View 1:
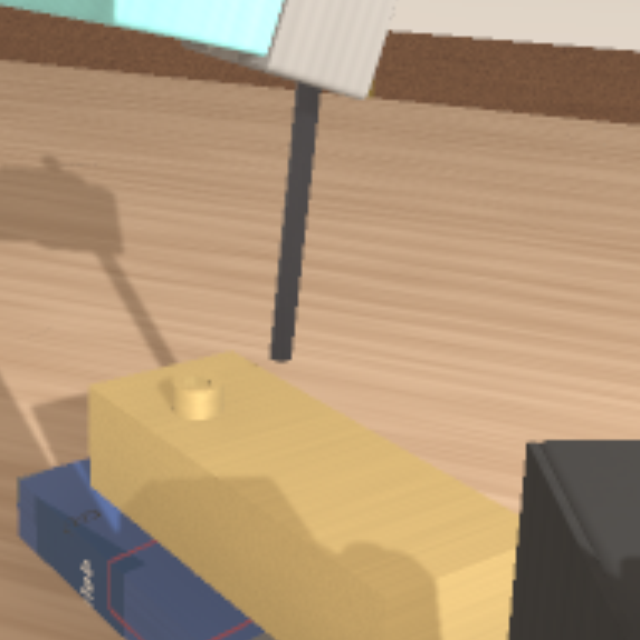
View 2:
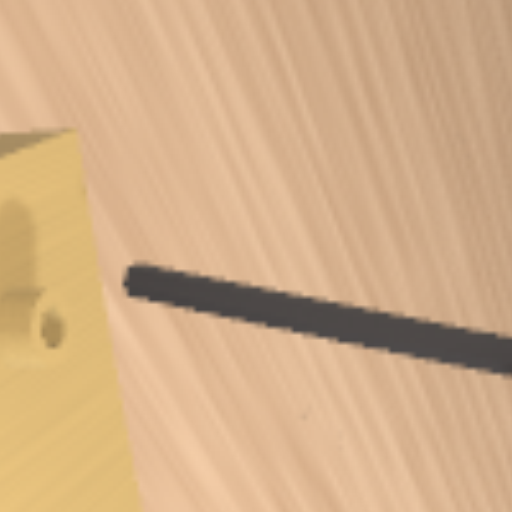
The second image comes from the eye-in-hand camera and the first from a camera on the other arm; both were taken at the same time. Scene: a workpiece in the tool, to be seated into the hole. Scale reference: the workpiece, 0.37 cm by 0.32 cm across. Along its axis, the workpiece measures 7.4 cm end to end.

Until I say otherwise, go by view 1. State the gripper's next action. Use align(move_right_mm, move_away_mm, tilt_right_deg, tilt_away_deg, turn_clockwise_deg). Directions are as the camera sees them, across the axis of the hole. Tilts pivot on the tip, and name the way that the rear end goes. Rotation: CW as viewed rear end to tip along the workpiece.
align(-12.3, -8.8, -3, 11, -1)
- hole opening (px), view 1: (197, 381)
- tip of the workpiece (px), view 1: (280, 357)
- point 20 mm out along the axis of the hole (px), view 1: (198, 251)
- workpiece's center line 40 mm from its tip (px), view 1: (305, 113)
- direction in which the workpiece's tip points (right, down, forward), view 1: [-0.07, 0.84, 0.53]
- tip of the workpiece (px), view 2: (130, 278)
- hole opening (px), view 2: (53, 327)
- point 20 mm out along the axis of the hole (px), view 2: (244, 328)
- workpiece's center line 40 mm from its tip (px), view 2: (501, 355)
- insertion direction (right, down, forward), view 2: [-0.94, 0.04, 0.33]
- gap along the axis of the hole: 0.5 mm
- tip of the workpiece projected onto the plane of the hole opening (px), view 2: (127, 278)
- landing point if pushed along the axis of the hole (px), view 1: (280, 360)
